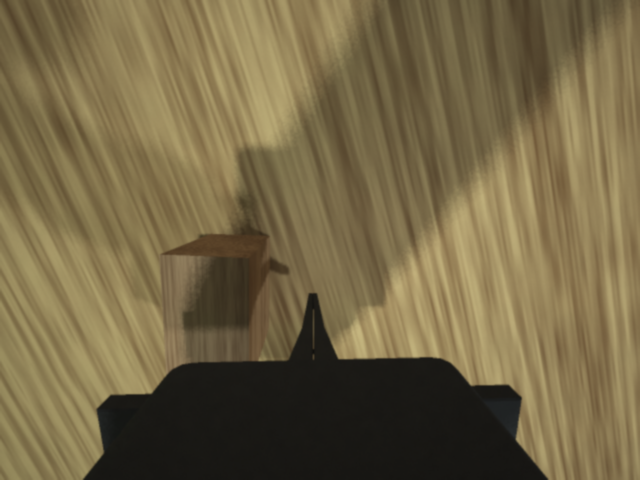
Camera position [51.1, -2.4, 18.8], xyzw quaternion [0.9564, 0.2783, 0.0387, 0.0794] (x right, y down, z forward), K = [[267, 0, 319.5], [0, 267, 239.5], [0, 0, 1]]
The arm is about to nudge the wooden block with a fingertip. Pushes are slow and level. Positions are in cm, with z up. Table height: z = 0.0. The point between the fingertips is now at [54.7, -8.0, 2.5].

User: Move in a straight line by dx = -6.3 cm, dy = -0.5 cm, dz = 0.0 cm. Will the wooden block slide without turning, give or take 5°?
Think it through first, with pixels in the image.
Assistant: The push goes from [312, 296] to [223, 252].
In the image, it goes mostly left.
The center of mass is at [227, 300]. Projected to the push's height, it's at [230, 295].
The push's line passes above the center of mass.
Pushing left, above the center of mass, turns it counterclockwise.
Answer: No

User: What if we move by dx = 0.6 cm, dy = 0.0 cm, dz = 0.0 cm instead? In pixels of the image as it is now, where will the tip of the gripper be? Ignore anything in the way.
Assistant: [321, 301]

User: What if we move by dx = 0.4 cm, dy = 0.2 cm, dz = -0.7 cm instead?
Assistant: [319, 292]

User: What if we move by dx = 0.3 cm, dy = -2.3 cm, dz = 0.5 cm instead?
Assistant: [297, 330]

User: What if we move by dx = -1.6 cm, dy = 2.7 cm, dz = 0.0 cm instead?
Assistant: [314, 249]

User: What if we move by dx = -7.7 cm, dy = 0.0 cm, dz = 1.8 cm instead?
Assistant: [194, 238]
